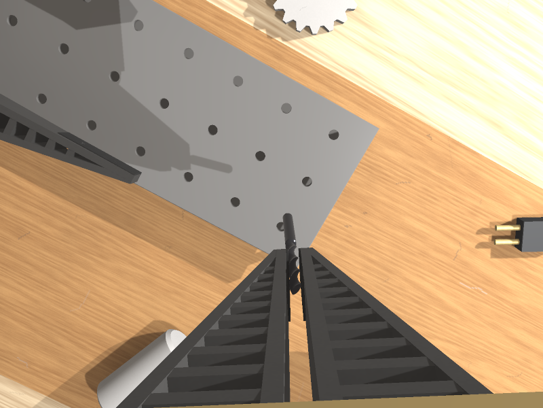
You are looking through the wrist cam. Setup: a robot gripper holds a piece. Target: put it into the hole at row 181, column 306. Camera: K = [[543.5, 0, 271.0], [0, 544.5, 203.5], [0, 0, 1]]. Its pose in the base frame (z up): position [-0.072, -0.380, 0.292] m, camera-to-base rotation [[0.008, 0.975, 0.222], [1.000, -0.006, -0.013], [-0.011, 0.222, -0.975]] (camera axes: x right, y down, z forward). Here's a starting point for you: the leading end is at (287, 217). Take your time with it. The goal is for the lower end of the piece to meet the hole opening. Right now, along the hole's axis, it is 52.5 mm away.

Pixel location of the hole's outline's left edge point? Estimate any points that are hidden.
(301, 181)
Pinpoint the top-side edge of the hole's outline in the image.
(307, 176)
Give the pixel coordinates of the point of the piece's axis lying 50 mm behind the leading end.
(293, 267)
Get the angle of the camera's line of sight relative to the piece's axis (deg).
19°
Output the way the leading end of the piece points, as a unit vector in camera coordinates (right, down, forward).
[-0.01, -0.30, 0.95]
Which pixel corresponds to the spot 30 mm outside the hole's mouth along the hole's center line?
(310, 193)
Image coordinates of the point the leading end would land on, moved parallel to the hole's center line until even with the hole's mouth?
(285, 192)
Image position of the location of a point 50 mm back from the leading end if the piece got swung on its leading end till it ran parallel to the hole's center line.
(290, 255)
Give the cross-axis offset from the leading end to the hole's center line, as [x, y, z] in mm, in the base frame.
[-5.3, 10.8, 0.0]
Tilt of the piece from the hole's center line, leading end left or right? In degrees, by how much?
left, 1°
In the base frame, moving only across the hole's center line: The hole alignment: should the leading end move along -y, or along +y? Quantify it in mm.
+y, 10.8 mm
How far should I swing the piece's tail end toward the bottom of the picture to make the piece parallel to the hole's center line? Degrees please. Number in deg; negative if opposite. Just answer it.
-5
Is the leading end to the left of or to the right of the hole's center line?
left
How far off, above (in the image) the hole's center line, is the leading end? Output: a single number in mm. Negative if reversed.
-5.4
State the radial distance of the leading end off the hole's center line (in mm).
12.0 mm
